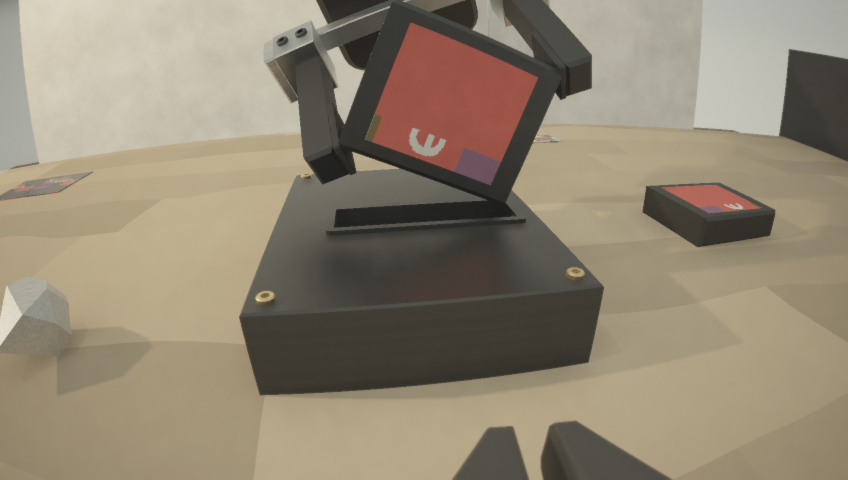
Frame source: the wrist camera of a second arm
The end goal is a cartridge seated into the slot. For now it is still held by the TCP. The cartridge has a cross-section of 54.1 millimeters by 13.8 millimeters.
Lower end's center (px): (420, 171)
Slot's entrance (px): (424, 212)
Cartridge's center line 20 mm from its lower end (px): (445, 112)
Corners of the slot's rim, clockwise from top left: (335, 209), (502, 199), (517, 216), (333, 227)
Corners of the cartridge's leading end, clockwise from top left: (343, 141), (489, 193), (498, 204), (341, 148)
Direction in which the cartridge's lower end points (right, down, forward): [-0.37, 0.87, 0.33]
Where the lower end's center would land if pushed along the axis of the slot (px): (421, 209)
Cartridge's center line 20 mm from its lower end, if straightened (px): (419, 108)
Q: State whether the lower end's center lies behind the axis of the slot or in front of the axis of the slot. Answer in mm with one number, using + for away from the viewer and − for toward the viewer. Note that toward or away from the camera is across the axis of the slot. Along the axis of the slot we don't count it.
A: 2.5
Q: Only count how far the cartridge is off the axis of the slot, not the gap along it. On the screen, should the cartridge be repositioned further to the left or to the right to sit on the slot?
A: It should be repositioned further to the right.
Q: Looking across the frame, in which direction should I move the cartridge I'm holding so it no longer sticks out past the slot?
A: To the right.
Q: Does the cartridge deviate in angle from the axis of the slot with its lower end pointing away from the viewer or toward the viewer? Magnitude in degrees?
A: 3.1° toward
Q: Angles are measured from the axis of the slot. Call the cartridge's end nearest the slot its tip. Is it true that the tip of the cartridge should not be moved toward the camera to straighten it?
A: Yes
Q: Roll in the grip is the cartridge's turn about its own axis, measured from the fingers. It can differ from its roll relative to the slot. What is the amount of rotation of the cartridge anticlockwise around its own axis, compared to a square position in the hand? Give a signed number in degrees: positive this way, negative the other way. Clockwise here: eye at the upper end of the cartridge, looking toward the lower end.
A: 3.6
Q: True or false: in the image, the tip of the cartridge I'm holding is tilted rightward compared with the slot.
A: False
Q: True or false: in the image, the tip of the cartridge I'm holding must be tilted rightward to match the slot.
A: True
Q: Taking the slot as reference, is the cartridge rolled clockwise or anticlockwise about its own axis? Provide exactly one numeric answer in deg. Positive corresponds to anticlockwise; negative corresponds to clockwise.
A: -1.5
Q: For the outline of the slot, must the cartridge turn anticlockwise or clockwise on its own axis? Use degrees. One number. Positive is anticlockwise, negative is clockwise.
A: 1.5
